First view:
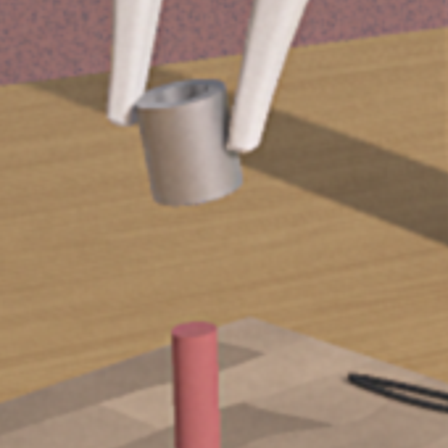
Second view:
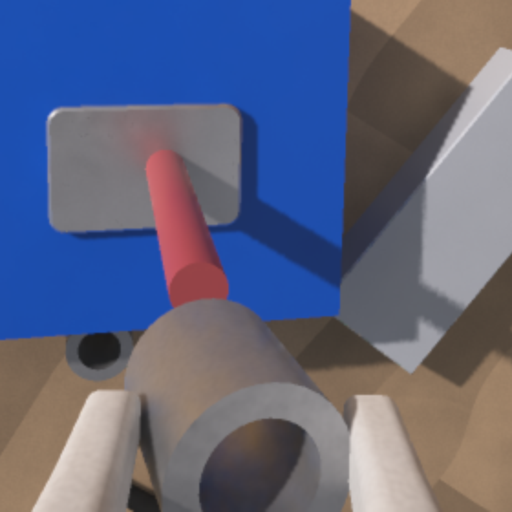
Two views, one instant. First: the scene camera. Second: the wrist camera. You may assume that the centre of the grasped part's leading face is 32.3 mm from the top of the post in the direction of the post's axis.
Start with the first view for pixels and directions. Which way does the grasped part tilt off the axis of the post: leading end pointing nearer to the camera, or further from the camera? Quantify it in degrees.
further, 1°

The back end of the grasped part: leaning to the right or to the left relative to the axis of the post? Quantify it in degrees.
left, 8°

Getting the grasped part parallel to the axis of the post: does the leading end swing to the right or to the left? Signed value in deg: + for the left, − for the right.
8

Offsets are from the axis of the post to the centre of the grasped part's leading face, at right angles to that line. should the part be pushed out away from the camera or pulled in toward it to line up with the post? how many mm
pushed out away from the camera, 5 mm

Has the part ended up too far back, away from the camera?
No
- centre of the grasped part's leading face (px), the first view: (198, 190)
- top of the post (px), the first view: (194, 329)
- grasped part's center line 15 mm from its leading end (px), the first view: (185, 122)
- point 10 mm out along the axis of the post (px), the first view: (192, 284)
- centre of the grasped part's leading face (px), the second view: (203, 374)
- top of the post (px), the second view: (198, 290)
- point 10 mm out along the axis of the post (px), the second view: (206, 319)
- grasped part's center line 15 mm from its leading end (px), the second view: (241, 443)
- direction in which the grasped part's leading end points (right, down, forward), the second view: [-0.31, -0.09, 0.94]
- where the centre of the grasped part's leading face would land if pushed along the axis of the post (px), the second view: (178, 266)
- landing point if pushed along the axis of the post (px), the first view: (202, 337)
